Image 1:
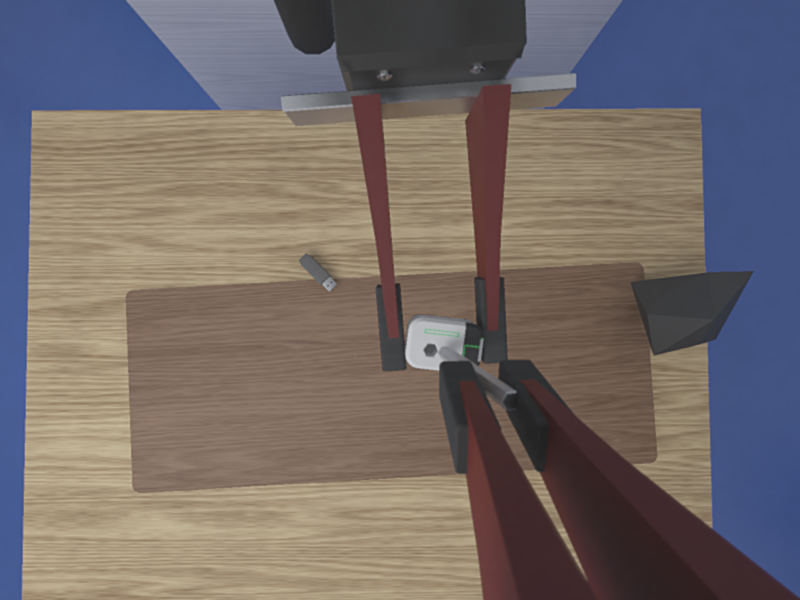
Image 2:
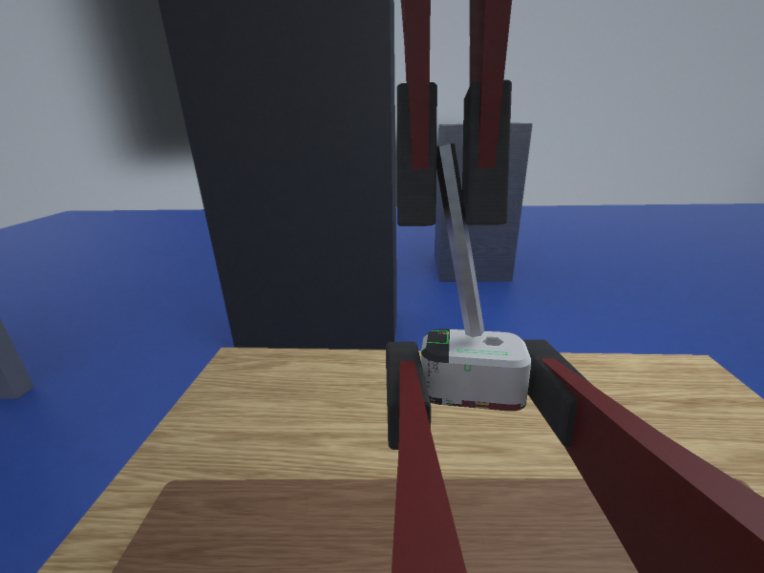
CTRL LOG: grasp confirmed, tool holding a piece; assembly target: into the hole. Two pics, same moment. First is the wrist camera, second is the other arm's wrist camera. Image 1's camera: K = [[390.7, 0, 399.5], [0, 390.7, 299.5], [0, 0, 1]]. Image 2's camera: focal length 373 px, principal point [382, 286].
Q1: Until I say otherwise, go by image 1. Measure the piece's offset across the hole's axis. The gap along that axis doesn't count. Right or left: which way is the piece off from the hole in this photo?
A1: It's off to the right.
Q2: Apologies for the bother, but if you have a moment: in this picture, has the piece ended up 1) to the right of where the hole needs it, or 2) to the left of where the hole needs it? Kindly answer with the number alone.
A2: 1
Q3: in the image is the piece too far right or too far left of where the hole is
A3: too far right
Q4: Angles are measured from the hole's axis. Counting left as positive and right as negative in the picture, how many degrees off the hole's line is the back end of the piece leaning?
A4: -11°
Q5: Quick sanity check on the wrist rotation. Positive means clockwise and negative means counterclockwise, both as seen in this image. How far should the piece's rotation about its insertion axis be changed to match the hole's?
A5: 8°
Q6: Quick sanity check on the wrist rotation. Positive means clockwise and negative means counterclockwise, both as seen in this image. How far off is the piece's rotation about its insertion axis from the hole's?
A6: -8°
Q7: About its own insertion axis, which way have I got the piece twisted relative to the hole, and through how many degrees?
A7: Counterclockwise, through 8 degrees.
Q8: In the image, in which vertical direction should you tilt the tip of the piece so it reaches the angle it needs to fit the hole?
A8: Down
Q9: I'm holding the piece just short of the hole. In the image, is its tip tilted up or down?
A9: Up
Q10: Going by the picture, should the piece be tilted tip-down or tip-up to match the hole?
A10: tip-down
